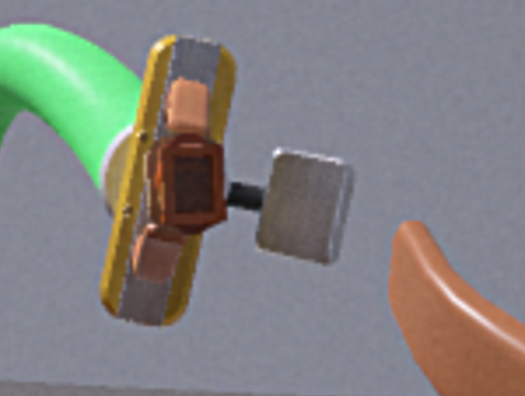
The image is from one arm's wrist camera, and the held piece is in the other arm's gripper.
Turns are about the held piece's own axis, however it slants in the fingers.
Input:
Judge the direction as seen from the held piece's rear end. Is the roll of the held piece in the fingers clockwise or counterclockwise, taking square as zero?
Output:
Clockwise

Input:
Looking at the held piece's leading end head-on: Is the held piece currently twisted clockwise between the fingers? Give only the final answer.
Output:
No

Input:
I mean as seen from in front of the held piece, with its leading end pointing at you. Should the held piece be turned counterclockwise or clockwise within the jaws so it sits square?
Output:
Clockwise

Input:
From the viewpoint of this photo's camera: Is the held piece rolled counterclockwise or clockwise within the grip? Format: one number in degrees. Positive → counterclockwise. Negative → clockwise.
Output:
15
